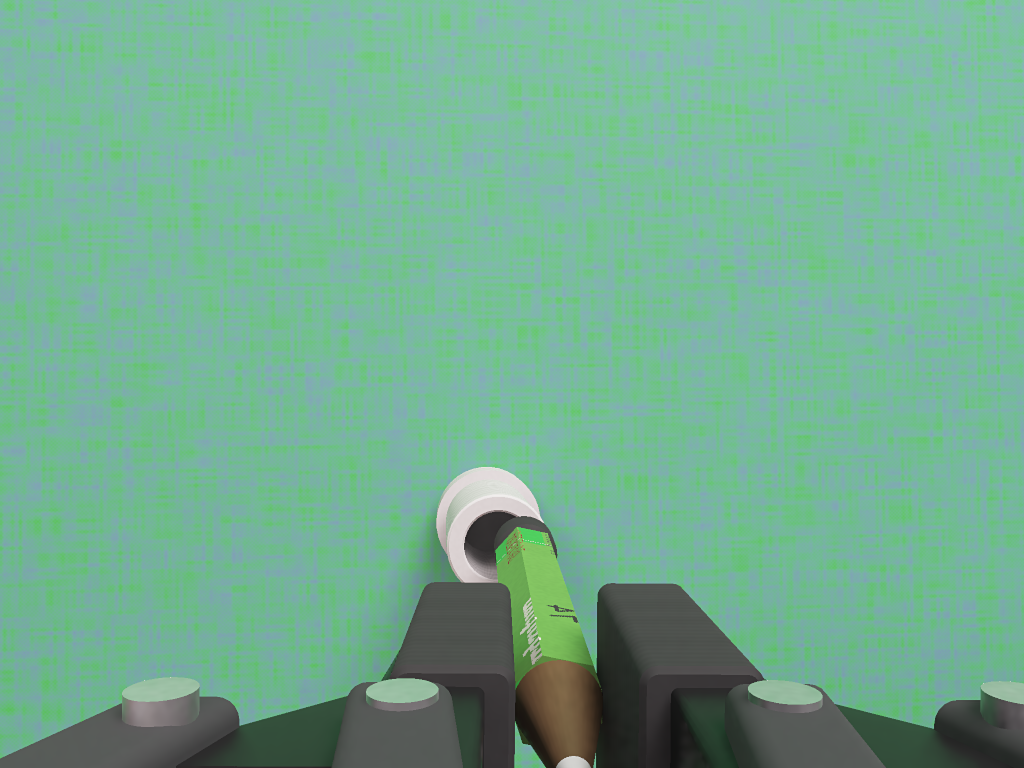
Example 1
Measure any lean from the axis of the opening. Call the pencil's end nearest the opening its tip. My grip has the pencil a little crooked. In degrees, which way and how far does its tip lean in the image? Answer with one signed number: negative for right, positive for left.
-3°

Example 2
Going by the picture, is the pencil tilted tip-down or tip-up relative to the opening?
tip-up

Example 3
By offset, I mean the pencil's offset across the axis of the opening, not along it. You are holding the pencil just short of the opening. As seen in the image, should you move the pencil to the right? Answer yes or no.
No
